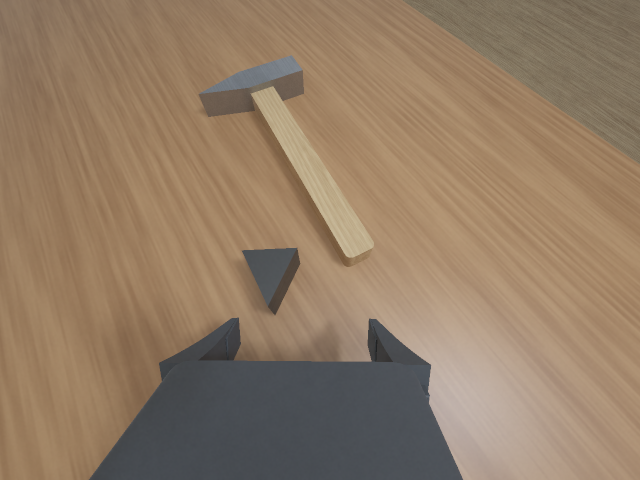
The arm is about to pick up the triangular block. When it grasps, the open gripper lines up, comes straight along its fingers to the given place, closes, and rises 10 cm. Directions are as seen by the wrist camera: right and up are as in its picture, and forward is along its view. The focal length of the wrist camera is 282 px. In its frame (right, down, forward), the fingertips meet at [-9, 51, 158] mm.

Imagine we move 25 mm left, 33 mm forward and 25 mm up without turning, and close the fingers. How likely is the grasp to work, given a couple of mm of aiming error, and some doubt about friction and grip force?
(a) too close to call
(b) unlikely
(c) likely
c

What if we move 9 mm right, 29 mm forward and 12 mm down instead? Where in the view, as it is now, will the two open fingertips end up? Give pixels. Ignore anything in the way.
[266, 335] and [374, 336]

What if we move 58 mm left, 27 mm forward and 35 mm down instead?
[164, 371] and [273, 372]

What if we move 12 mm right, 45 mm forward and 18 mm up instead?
[274, 285] and [373, 286]
